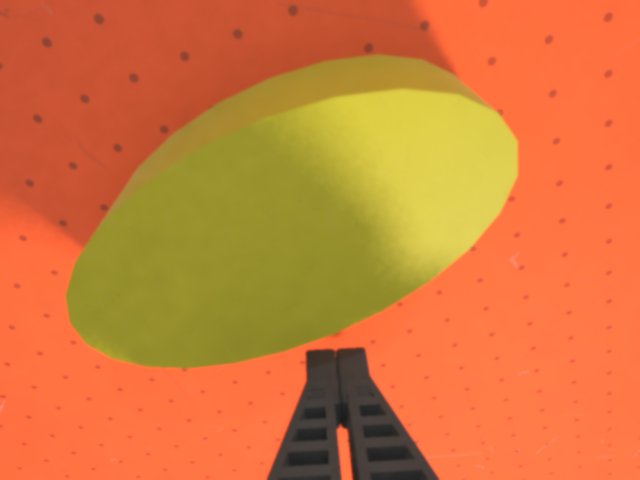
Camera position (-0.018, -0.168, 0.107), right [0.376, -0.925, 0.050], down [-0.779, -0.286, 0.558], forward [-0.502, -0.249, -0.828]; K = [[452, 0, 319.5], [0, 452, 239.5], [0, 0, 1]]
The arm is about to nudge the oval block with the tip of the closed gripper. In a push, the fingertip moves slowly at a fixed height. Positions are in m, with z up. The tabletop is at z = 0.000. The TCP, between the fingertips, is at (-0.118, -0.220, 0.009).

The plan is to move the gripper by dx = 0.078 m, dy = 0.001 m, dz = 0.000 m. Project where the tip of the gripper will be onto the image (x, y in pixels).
(463, 145)

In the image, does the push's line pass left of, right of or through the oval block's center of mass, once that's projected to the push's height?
Right of it

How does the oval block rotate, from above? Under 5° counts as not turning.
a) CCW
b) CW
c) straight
a

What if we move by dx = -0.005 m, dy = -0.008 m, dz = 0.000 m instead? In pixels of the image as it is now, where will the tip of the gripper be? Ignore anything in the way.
(352, 376)
